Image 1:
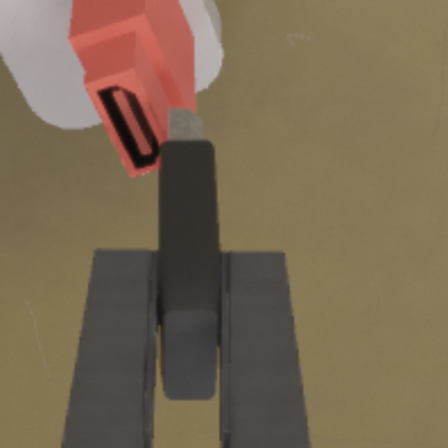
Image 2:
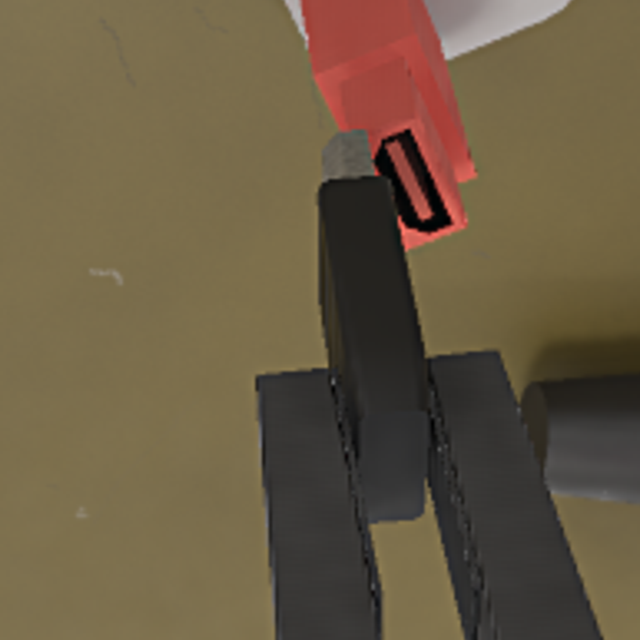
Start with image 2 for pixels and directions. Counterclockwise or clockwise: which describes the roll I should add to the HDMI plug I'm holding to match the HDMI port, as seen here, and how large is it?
Counterclockwise, 21°.
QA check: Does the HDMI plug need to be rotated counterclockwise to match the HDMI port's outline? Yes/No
Yes
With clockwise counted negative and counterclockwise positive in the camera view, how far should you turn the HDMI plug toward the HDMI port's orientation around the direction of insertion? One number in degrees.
+21°
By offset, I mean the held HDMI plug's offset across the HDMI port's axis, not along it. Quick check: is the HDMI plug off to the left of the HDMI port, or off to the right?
It's off to the left.
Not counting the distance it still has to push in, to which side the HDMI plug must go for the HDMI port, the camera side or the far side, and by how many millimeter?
To the far side, 3.7 mm.
